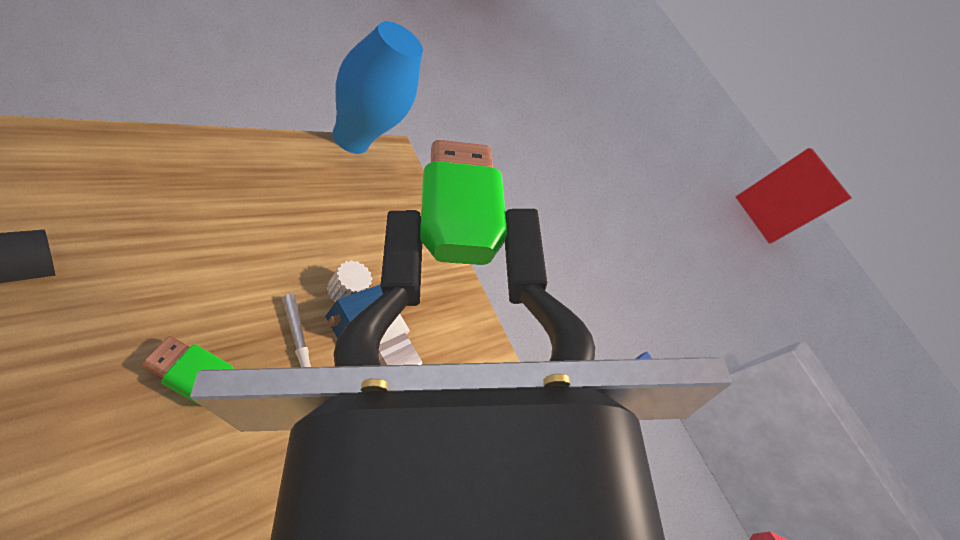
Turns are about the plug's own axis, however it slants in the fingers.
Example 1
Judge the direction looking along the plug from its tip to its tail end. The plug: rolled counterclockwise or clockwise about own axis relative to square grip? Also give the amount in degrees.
counterclockwise, 10°
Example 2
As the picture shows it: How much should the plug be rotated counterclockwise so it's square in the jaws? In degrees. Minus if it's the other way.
10
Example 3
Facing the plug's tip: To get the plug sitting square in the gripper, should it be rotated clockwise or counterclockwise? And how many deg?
clockwise, 10°
